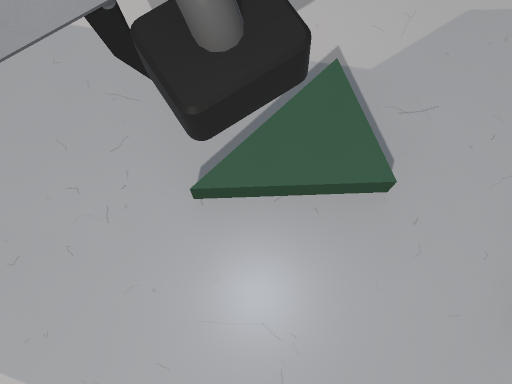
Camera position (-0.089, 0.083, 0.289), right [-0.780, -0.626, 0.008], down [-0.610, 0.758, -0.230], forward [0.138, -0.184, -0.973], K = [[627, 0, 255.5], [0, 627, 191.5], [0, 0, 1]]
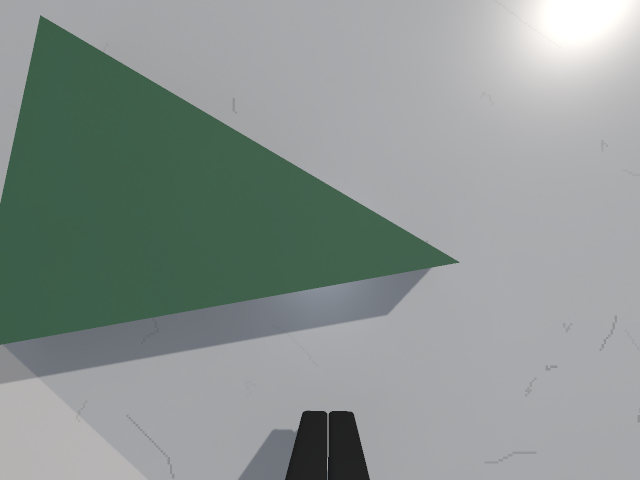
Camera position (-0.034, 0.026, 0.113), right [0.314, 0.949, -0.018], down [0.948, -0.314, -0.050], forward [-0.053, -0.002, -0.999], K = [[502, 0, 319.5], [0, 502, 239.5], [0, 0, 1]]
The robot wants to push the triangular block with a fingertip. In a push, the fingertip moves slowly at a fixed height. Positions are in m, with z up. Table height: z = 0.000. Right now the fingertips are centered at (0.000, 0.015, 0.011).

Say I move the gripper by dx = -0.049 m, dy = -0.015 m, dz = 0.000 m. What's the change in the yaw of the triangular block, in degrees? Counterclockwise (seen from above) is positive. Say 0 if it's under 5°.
0

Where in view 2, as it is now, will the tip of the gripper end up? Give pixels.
(182, 236)

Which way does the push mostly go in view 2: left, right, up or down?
up

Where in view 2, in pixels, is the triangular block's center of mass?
(171, 212)

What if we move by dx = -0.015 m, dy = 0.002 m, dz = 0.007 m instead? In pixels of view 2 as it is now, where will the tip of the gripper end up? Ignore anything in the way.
(312, 377)

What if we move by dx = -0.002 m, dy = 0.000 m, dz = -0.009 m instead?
(325, 422)
